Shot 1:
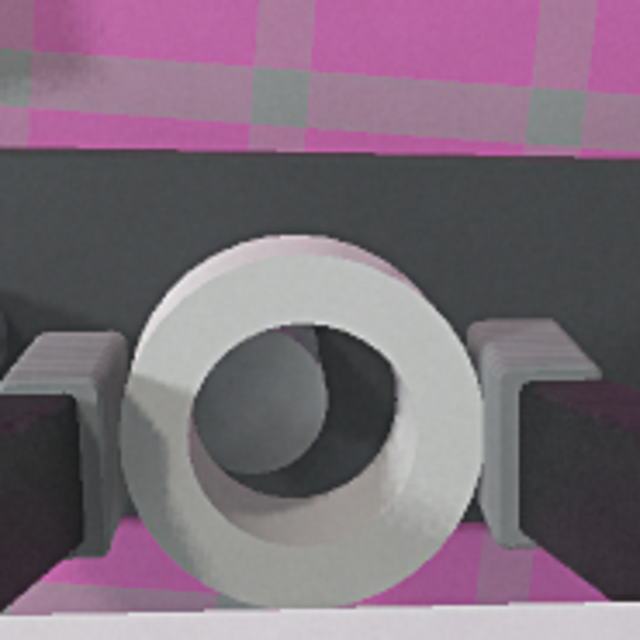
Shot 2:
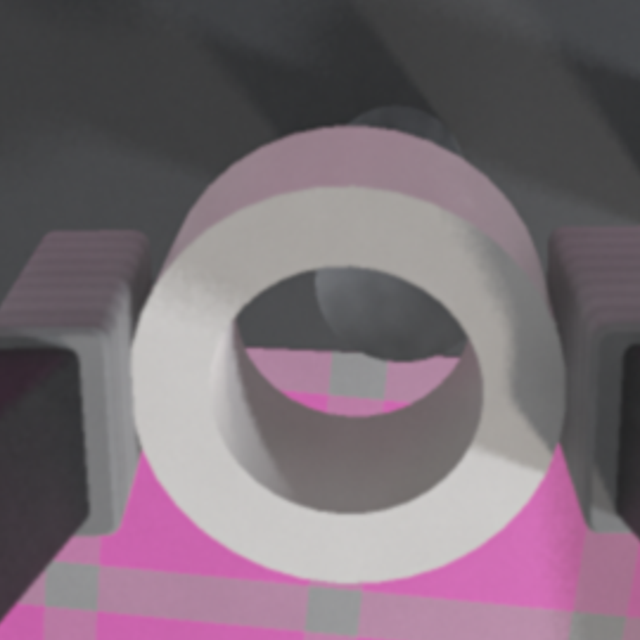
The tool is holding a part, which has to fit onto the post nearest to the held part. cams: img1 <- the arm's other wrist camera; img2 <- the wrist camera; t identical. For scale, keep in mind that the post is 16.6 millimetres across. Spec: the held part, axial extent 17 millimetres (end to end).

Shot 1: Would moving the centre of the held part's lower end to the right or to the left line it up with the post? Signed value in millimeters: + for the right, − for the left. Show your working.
Leading end at x=294, y=398, post at x=251, y=401
Gap along the axis ≈ 3.8 mm
Pushed straight on, it lands at x=293, y=391
Its miss has a component of 41.6 px to the right
Scale that way ≈ 9.07 px/mm
Offset = 41.6 / 9.07 = 4.6 mm
Answer: -4.6

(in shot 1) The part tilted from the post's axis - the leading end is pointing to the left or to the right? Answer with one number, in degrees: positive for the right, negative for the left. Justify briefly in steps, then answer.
Leading end at x=294, y=398
10 mm back along its center line: x=298, y=419
If it were straight, that would be at x=296, y=420
The difference has a component of 2.4 px to the right
At about 9.86 px/mm, that's 2.4 / 9.86 = 0.2 mm
Its rear end leans asin(0.2 / 10) = 1° that way, so its leading end points to the left
Answer: -1

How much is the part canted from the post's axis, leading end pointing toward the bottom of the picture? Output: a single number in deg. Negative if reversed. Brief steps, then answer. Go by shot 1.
Leading end at x=294, y=398
10 mm back along its center line: x=298, y=419
If it were straight, that would be at x=296, y=420
The difference has a component of 1.1 px toward the top of the picture
At about 9.59 px/mm, that's 1.1 / 9.59 = 0.1 mm
Its rear end leans asin(0.1 / 10) = 1° that way, so its leading end points toward the bottom of the picture
Answer: 1

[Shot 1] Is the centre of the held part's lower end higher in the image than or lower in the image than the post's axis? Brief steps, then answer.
Leading end at x=294, y=398, post at x=251, y=401
Gap along the axis ≈ 3.8 mm
Pushed straight on, it lands at x=293, y=391
Its miss has a component of 9.9 px toward the top of the picture
Scale that way ≈ 8.85 px/mm
Offset = 9.9 / 8.85 = 1.1 mm
Answer: Higher
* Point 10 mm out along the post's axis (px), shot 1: x=251, y=422
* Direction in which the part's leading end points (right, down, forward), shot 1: [-0.02, -0.21, 0.98]
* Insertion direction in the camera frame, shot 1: [0.00, -0.22, 0.98]
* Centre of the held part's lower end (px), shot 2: x=353, y=308
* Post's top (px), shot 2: x=402, y=283
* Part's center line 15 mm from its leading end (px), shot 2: x=347, y=380
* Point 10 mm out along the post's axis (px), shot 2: x=404, y=325
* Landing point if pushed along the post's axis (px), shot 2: x=354, y=292

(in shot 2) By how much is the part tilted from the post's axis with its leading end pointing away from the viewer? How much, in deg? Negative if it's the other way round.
-1
